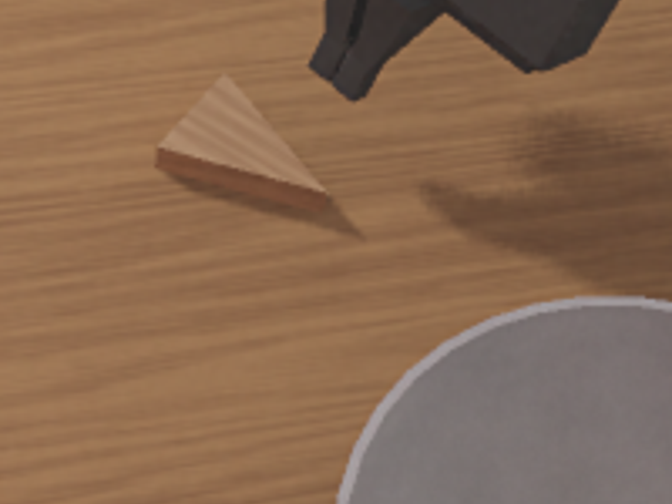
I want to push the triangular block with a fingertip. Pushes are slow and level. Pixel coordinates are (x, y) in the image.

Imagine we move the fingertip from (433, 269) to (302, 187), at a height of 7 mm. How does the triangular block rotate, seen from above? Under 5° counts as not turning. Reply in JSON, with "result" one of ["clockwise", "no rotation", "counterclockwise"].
{"result": "no rotation"}
